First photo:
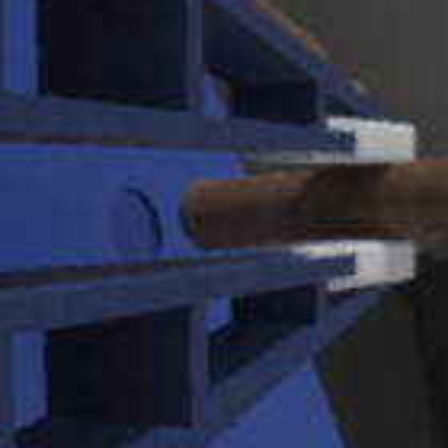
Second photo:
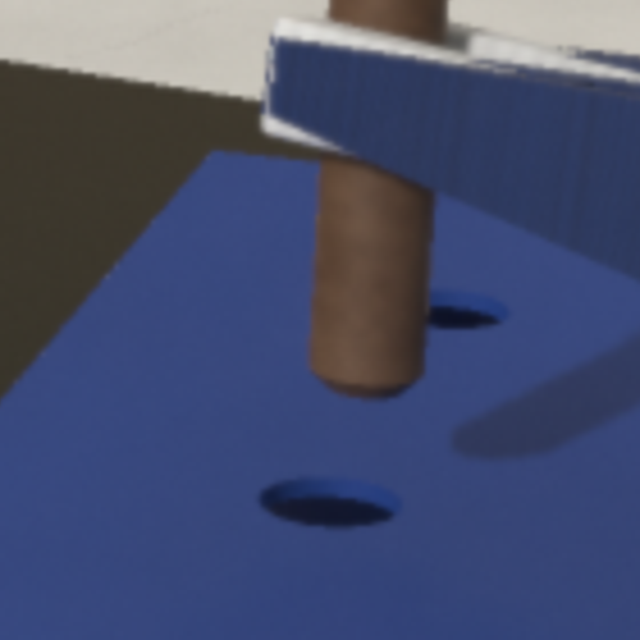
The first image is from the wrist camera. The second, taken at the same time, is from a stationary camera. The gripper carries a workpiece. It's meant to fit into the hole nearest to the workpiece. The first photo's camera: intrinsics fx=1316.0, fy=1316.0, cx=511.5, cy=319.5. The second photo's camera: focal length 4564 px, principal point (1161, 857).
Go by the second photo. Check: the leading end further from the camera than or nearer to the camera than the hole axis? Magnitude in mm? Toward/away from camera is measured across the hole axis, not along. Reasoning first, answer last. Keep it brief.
The second photo: leading end at (365, 388), hole at (330, 502)
The first photo: leading end at (191, 217), hole at (137, 230)
Let g be the gap along the axis, d the offset away from the second photo's camera, and s the offset to the right in the second photo
s ≈ 2.4 mm
In the second photo it looks 9.3 mm out along the axis: 0.94 g + 0.35 d = 9.3
In the first photo it looks -0.5 mm across the axis (down is positive): 0.87 d + 0.5 s = -0.5
Solving: g = 10.6 mm, d = -2.0 mm
Answer: nearer, 2.0 mm
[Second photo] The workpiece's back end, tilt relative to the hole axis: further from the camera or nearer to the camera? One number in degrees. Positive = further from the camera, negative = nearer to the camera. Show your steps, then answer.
Leading end at (365, 388)
30 mm back along its center line: (387, 22)
If it were straight, that would be at (378, 26)
The difference has a component of 5.4 px further from the camera
At about 3.27 px/mm, that's 5.4 / 3.27 = 1.7 mm
Its back end leans asin(1.7 / 30) = 3° that way, so its leading end points nearer to the camera
Answer: 3
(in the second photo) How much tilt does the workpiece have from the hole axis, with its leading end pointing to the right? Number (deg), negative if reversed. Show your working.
Leading end at (365, 388)
30 mm back along its center line: (387, 22)
If it were straight, that would be at (378, 26)
The difference has a component of 9.0 px to the right
At about 12.91 px/mm, that's 9.0 / 12.91 = 0.7 mm
Its back end leans asin(0.7 / 30) = 1° that way, so its leading end points to the left
Answer: -1
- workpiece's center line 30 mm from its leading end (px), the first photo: (401, 199)
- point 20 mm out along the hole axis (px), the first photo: (266, 210)
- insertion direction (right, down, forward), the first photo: [-0.94, 0.11, 0.33]
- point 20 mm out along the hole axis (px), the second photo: (338, 269)
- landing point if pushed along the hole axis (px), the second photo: (360, 512)
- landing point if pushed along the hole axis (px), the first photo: (123, 228)
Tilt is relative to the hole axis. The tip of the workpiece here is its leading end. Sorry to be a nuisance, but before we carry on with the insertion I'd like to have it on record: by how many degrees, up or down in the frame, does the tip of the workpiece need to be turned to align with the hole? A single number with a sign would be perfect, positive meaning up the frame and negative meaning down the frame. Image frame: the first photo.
-3°
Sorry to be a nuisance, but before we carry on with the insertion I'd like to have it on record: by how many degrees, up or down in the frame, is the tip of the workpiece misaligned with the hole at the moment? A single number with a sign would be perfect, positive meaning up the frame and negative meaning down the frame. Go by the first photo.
+3°
